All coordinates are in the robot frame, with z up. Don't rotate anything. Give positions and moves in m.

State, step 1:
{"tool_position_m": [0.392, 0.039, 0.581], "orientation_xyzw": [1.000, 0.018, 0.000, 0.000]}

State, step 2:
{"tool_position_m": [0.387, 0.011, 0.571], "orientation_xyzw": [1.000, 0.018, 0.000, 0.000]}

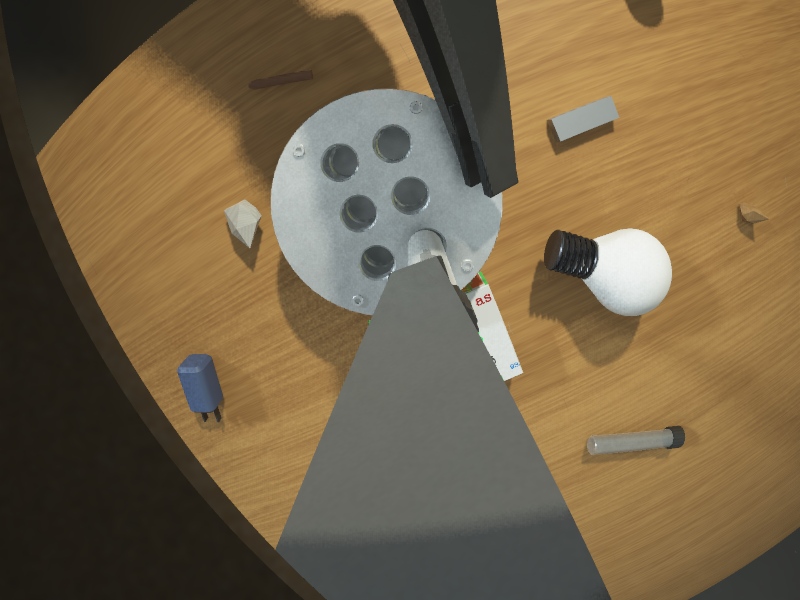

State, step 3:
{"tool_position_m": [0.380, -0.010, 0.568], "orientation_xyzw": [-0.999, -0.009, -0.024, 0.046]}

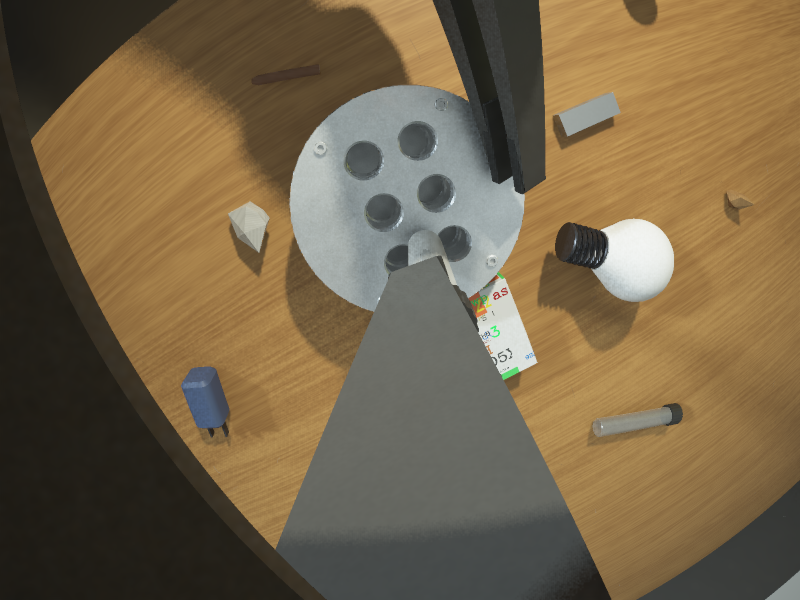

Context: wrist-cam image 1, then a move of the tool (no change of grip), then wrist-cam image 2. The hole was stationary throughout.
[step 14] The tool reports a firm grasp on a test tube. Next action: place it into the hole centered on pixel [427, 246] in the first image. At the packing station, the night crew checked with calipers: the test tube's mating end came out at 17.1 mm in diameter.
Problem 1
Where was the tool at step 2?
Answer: [0.387, 0.011, 0.571]
